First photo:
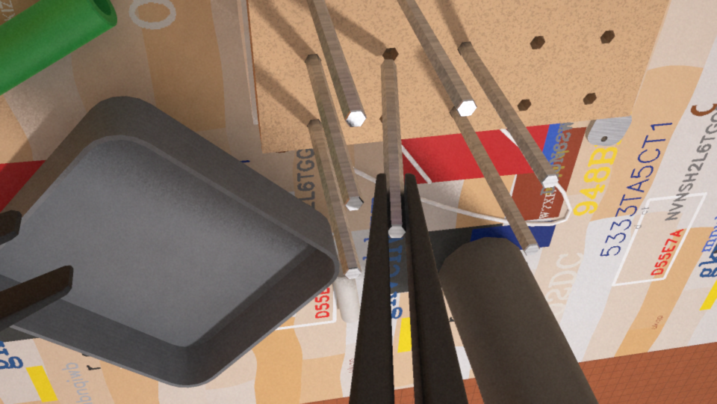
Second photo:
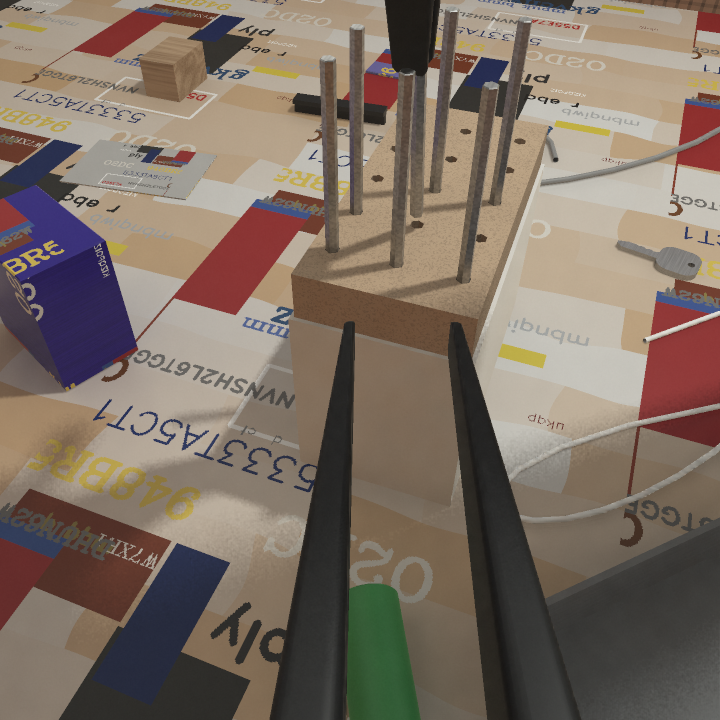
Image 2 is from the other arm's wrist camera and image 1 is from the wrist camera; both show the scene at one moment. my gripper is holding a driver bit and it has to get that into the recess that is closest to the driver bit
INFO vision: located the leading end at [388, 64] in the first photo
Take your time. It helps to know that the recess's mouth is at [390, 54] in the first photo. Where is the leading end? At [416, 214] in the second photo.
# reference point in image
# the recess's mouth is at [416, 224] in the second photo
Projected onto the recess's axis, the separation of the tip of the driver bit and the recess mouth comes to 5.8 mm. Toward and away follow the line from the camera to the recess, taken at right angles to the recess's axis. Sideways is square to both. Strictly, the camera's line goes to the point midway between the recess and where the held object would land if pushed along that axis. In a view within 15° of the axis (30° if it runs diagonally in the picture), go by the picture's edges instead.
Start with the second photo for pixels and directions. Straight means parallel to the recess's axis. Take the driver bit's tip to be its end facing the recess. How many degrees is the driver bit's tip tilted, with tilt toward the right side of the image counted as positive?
2°

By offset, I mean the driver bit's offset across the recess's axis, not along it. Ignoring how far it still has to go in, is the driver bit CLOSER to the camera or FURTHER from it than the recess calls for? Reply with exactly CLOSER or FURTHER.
CLOSER

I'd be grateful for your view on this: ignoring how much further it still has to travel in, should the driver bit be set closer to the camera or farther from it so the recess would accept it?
farther

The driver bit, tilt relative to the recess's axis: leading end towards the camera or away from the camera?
away

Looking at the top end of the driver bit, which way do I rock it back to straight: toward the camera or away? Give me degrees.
Away from the camera, 11°

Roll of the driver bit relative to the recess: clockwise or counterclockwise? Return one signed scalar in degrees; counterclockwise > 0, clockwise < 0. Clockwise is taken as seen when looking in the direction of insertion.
+1

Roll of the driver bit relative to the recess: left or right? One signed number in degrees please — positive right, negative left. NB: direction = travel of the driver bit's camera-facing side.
+1
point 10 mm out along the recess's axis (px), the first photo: [398, 71]
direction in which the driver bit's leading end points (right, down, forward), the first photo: [0.01, -0.67, 0.74]
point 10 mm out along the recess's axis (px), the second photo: [418, 200]
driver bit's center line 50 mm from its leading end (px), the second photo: [418, 92]
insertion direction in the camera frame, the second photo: [-0.01, 0.70, 0.72]
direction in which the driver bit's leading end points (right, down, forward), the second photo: [0.05, 0.55, 0.84]
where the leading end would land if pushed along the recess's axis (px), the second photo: [415, 227]
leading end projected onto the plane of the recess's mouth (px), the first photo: [384, 55]

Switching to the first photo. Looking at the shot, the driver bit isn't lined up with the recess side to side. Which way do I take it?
Right

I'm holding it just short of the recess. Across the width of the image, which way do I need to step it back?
To the right.
